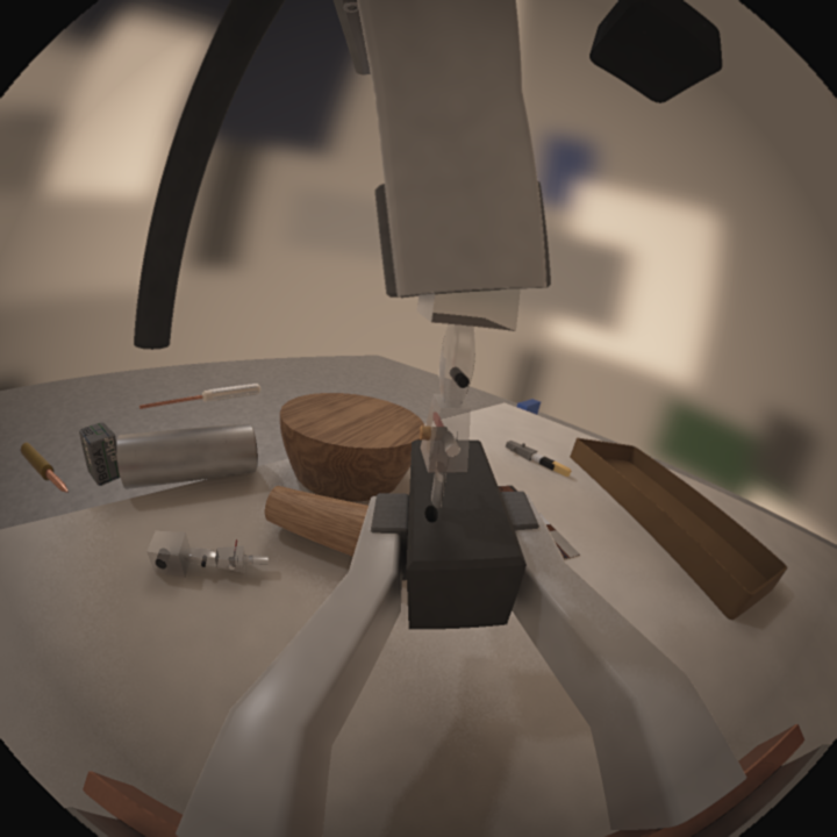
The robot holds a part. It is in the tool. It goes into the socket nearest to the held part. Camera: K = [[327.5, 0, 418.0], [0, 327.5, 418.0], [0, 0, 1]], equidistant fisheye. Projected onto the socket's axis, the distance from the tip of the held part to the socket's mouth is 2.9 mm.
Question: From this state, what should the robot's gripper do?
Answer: Swing the part's rear end 5° left and 2° away from the camera, pivoting on its tip. Twist it 9° clockwise, as seen from its rear end. Move the part 1 mm left and 1 mm toward the camera. Then slide it straight in.
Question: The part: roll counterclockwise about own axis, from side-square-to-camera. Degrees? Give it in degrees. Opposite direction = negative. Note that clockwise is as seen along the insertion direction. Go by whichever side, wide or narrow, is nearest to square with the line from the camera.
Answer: 17
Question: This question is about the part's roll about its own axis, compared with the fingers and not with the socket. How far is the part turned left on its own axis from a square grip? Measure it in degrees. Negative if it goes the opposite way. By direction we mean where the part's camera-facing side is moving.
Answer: -9
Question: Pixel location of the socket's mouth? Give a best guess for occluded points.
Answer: (431, 513)
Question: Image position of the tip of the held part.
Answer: (436, 501)
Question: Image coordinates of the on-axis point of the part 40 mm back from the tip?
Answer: (462, 317)
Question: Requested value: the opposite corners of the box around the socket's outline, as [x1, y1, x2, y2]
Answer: [424, 505, 437, 522]
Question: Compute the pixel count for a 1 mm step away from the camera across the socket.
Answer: 2.7
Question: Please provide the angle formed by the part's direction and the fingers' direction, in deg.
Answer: 12°
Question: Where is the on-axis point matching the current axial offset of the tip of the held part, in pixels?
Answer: (431, 503)
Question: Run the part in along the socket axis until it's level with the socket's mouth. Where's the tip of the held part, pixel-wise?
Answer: (435, 511)
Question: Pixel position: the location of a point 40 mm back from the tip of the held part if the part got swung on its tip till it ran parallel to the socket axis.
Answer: (440, 315)
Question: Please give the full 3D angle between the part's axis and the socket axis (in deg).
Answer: 6°
